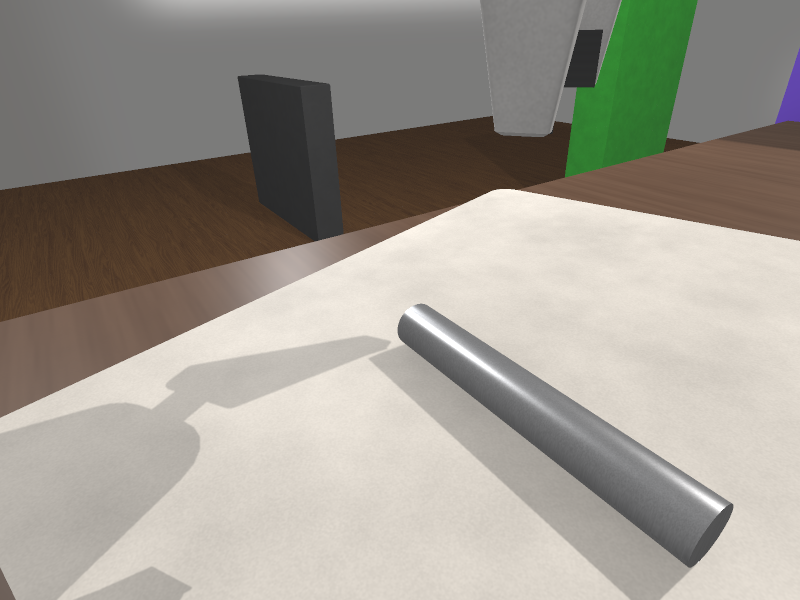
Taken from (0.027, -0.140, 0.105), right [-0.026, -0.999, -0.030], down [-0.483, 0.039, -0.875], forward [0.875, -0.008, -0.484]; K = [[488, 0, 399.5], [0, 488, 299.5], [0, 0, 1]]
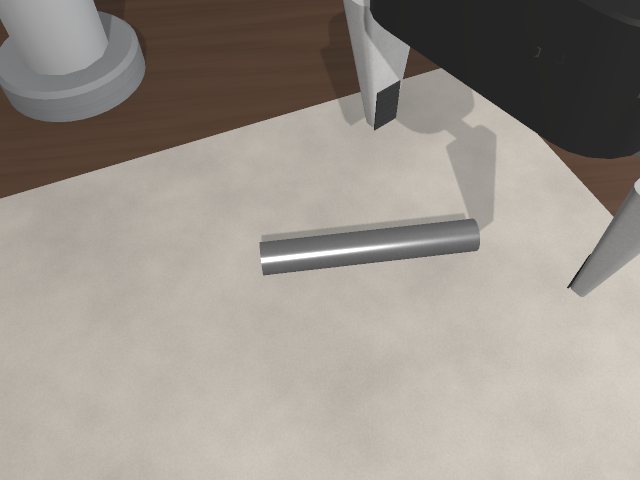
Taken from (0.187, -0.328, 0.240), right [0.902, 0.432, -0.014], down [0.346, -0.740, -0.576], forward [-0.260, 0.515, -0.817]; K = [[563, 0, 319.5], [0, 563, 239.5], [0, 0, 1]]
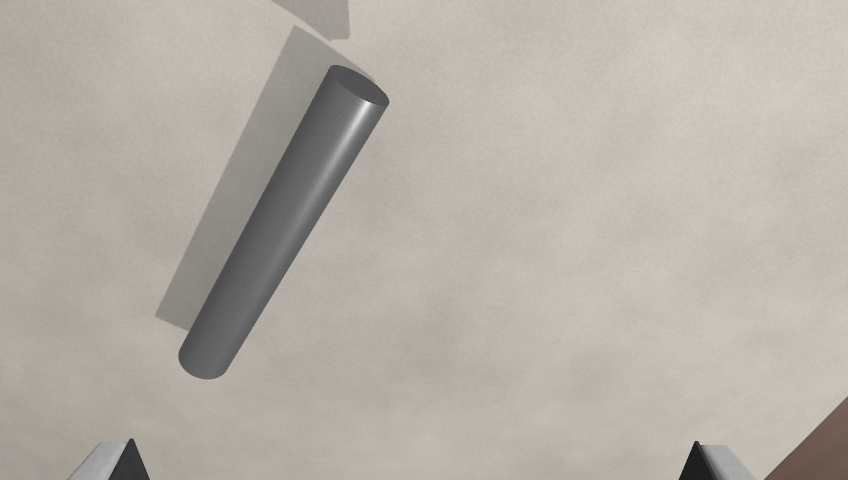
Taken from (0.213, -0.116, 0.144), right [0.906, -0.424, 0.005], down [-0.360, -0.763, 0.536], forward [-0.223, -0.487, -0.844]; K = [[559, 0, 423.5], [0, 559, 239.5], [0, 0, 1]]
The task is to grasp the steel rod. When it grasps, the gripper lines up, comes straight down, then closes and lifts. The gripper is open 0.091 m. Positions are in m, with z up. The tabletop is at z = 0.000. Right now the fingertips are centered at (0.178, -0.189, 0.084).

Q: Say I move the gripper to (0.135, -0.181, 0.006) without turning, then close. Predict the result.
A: It's held firmly, and lifts cleanly.

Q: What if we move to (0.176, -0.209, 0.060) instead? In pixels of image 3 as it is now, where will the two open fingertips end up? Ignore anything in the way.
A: (242, 418) and (649, 420)
